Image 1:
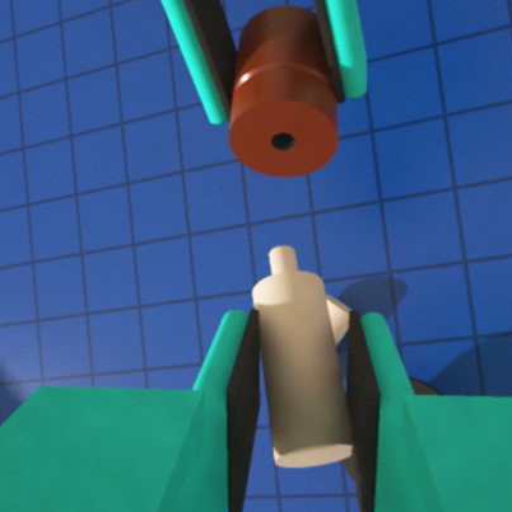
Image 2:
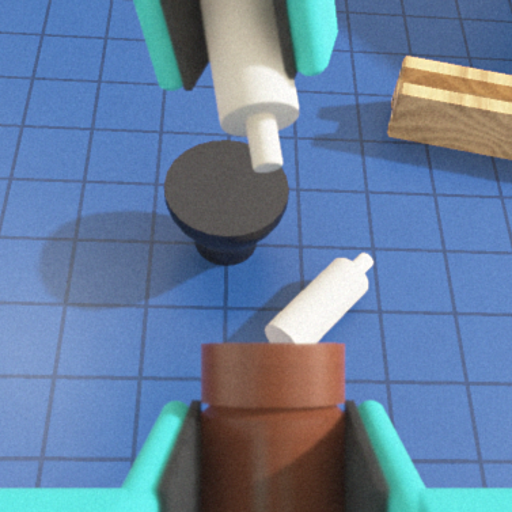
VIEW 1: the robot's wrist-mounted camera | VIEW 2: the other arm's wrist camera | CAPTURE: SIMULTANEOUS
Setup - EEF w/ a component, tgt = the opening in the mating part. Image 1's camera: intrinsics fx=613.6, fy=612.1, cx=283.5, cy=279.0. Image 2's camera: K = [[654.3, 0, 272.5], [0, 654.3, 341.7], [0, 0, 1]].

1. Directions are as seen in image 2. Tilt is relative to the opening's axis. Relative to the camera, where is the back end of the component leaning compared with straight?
Away from the camera

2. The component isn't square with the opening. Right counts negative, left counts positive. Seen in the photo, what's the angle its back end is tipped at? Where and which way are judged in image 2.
9°

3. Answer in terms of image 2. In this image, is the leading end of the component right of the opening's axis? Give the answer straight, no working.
no

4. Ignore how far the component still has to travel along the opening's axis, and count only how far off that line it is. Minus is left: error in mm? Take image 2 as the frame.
-1 mm
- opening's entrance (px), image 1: (283, 141)
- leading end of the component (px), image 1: (281, 252)
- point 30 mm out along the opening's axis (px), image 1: (276, 303)
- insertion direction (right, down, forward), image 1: [0.03, -0.86, 0.51]
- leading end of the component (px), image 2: (267, 167)
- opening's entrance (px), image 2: (272, 343)
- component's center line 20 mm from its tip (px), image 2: (242, 14)
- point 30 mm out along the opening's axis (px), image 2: (272, 103)
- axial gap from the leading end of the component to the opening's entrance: 22 mm
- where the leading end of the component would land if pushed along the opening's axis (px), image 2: (267, 343)
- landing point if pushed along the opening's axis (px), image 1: (286, 139)

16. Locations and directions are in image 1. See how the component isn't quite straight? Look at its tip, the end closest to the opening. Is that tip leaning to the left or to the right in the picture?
Left

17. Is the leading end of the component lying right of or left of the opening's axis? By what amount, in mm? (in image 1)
0 mm
